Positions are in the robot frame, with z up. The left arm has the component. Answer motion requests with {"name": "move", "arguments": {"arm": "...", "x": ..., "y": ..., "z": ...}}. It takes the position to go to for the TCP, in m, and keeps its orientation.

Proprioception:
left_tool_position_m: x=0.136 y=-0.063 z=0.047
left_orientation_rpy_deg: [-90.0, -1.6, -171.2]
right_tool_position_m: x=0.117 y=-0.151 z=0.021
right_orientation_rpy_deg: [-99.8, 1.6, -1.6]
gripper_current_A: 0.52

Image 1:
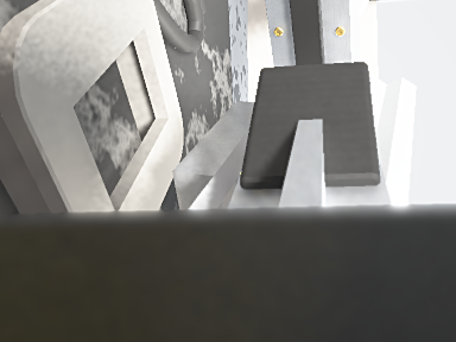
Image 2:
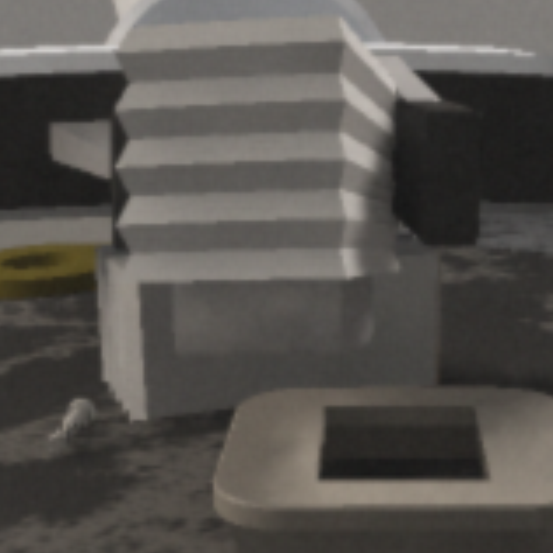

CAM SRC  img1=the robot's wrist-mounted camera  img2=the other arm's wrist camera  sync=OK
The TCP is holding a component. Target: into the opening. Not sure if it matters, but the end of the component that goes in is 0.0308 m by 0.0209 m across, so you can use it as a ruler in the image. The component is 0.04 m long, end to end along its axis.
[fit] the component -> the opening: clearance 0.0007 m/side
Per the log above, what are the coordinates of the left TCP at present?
x=0.136 y=-0.063 z=0.047
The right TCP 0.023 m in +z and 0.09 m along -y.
{"name": "move", "arguments": {"arm": "right", "x": 0.117, "y": -0.241, "z": 0.044}}
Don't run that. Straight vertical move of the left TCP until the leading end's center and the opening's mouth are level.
{"name": "move", "arguments": {"arm": "left", "x": 0.136, "y": -0.063, "z": 0.034}}
